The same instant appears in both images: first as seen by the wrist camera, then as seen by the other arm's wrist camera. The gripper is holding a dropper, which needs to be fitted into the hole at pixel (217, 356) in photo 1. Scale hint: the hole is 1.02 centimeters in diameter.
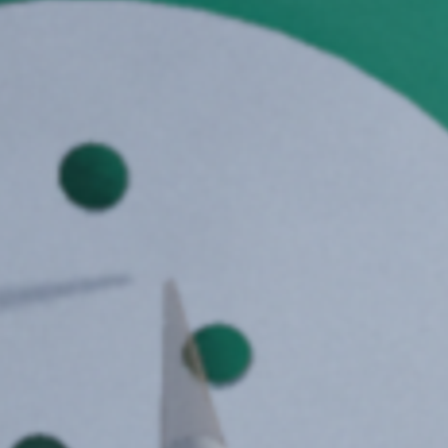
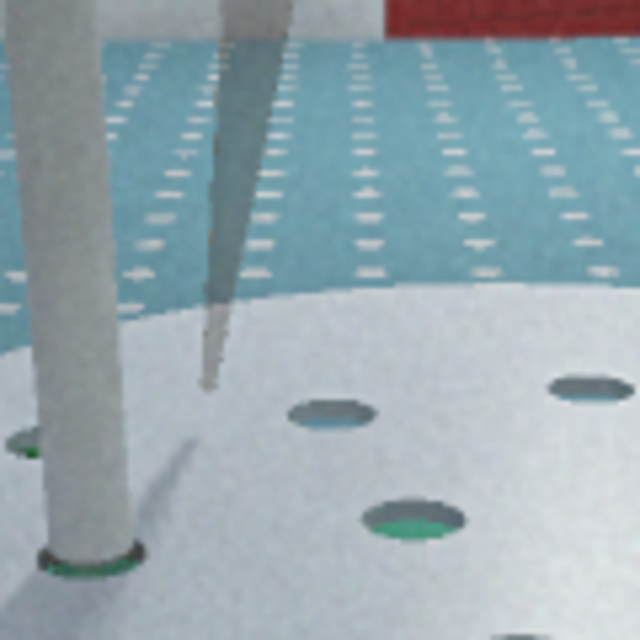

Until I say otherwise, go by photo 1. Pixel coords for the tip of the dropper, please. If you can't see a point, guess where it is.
[169, 283]
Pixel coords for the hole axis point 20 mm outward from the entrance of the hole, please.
[222, 412]
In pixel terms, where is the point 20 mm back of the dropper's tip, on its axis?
[179, 355]
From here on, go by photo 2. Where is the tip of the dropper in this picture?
[207, 391]
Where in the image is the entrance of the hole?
[331, 414]
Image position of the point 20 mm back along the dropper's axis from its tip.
[230, 210]
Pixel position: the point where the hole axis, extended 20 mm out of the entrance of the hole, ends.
[329, 237]
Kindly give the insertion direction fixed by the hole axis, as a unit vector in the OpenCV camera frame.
[0.00, 0.90, 0.43]
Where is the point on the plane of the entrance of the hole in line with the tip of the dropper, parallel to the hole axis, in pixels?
[208, 422]
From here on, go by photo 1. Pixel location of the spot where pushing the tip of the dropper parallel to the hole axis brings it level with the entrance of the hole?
[169, 275]
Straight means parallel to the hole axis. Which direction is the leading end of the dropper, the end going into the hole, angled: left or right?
left
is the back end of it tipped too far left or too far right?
right
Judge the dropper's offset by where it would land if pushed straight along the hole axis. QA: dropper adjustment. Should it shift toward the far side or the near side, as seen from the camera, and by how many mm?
Far side, 12.3 mm
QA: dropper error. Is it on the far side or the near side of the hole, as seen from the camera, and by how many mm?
Near side, 12.3 mm
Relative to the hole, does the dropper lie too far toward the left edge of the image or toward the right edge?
It lies too far toward the left edge.
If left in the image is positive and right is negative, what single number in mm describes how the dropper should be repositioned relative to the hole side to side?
-6.2 mm
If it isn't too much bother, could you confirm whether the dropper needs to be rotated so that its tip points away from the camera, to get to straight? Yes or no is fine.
Yes
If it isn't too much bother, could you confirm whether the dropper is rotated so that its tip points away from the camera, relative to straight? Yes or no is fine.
No
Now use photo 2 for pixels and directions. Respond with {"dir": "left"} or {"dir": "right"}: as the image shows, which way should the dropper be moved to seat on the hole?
{"dir": "right"}
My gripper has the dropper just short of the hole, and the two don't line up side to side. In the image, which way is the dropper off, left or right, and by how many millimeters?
Left, 13.7 mm
